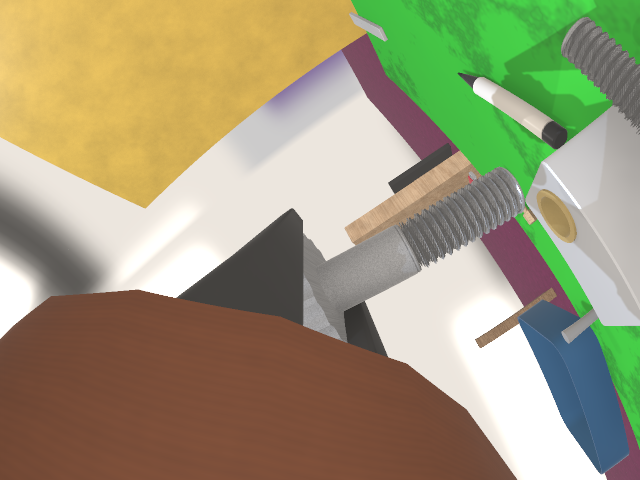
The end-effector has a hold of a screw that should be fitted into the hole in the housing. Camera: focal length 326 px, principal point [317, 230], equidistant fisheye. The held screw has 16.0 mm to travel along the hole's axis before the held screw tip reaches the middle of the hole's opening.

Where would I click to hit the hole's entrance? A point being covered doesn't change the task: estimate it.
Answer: [555, 217]

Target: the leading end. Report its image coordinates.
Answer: [510, 189]

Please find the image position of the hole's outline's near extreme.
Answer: [563, 212]

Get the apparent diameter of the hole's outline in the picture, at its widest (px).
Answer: 47

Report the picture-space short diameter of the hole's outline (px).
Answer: 18

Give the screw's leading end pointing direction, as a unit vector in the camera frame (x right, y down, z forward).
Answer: [0.87, -0.47, -0.16]

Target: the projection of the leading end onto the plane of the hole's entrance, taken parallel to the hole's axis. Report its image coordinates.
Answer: [540, 167]

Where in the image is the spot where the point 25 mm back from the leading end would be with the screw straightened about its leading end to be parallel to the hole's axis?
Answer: [458, 225]

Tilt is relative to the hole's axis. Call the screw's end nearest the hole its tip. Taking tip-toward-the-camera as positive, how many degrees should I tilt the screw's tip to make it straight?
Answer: 5.0 degrees

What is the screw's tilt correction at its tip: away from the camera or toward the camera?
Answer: The tip needs 5.0° toward the camera.

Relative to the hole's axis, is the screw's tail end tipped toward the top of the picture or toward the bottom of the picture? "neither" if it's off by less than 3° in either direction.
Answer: Up

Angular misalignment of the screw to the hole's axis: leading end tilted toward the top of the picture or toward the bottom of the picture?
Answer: Down

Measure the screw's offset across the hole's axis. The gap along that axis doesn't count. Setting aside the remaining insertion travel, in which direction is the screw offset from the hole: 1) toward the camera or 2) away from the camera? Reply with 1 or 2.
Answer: 1

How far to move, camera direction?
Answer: 15.8 mm away from the camera.

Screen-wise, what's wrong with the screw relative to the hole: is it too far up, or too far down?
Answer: It's too far up on the screen.

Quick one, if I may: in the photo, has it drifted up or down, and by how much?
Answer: Up, 19.7 mm
